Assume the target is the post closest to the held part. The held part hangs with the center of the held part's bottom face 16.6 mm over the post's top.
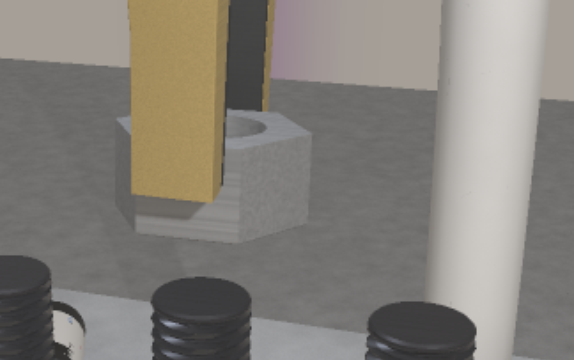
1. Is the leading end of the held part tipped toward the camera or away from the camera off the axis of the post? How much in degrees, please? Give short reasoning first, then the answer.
Leading end at (208, 215)
10 mm back along its center line: (210, 163)
If it were straight, that would be at (209, 164)
The difference has a component of 1.1 px away from the camera
At about 1.68 px/mm, that's 1.1 / 1.68 = 0.7 mm
Its back end leans asin(0.7 / 10) = 4° that way, so its leading end points toward the camera
Final answer: toward, 4 degrees
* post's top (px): (201, 295)
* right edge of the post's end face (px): (248, 296)
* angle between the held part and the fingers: 4 degrees
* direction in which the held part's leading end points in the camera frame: [-0.01, 0.96, 0.29]
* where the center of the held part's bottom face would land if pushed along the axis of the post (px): (208, 296)
